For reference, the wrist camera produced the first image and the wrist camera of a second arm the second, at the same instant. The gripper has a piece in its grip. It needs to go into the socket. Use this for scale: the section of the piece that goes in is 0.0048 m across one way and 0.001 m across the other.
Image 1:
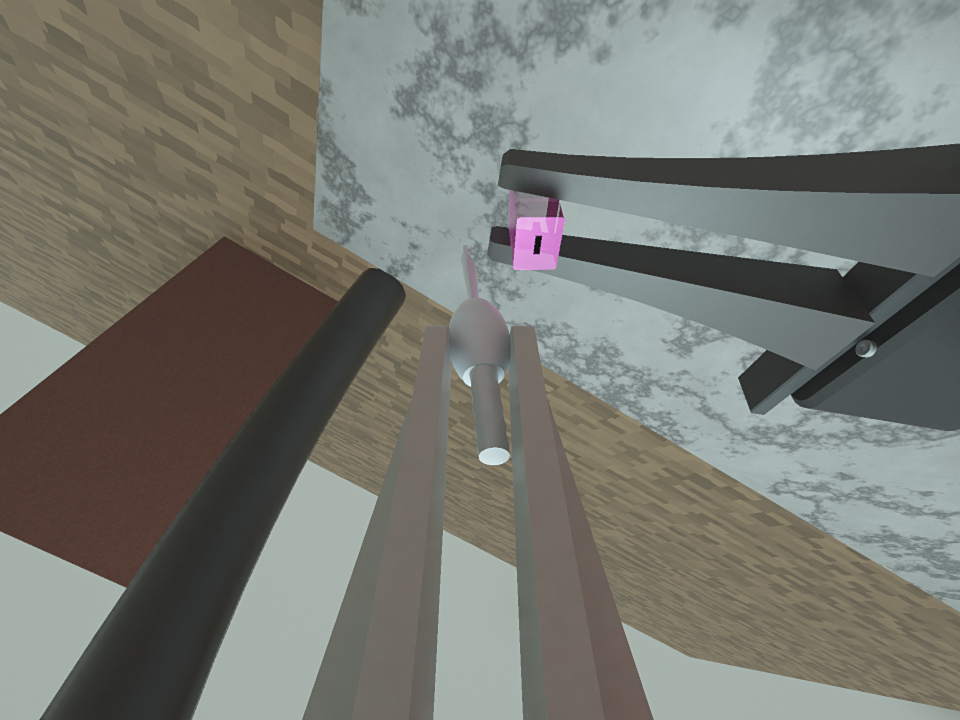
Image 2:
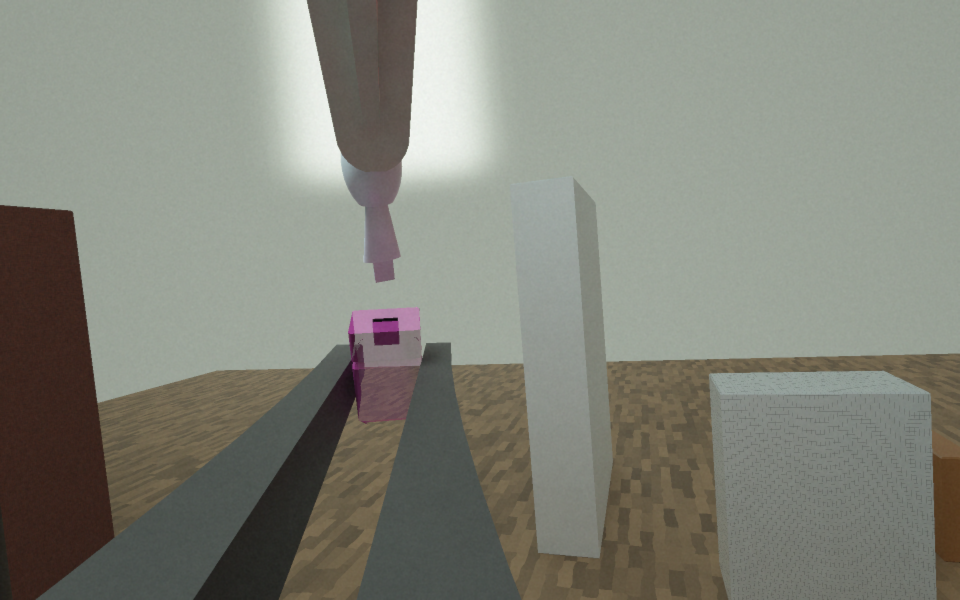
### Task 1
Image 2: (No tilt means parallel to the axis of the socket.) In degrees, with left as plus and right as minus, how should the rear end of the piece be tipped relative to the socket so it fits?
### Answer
-2°
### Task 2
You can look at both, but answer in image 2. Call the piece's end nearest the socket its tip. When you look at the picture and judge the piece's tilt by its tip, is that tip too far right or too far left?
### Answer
The tip is too far right.
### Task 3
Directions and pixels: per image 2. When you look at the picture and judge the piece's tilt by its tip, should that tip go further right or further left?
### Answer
The tip should go further left.
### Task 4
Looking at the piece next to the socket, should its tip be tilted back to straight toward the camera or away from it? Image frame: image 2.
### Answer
Its tip should be tilted back toward the camera.
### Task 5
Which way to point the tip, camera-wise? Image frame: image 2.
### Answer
Toward the camera.
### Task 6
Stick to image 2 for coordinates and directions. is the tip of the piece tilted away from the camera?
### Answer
yes
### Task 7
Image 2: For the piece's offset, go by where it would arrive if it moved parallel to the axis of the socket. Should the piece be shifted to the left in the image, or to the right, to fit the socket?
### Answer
It should be shifted to the left.
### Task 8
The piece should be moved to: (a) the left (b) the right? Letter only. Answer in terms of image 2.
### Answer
a
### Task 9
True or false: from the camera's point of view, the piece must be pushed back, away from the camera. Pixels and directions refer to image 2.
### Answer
False
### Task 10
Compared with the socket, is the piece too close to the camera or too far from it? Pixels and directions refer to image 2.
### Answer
Too far
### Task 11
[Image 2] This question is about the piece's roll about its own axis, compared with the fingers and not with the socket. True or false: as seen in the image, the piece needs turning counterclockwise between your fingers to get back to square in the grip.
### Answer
False
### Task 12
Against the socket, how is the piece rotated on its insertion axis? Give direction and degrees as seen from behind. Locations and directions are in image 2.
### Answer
Anticlockwise 14°
